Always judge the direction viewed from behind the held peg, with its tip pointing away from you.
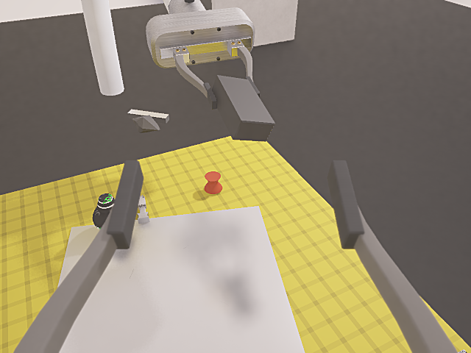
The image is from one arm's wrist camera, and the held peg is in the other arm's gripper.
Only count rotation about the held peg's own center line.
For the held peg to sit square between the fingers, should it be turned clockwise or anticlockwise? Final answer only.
clockwise
